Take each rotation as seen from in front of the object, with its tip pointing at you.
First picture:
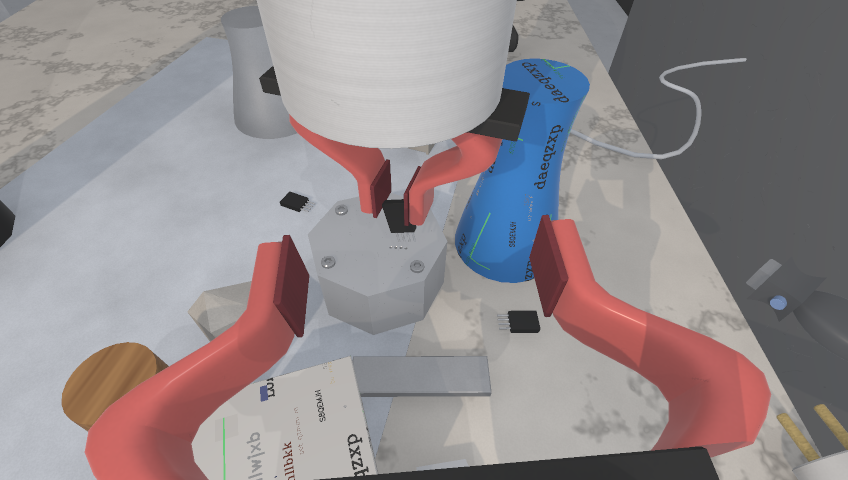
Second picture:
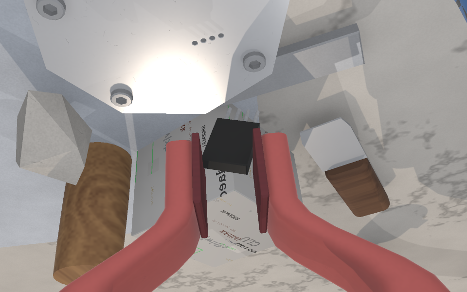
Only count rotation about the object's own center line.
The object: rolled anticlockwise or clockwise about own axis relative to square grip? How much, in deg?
0°
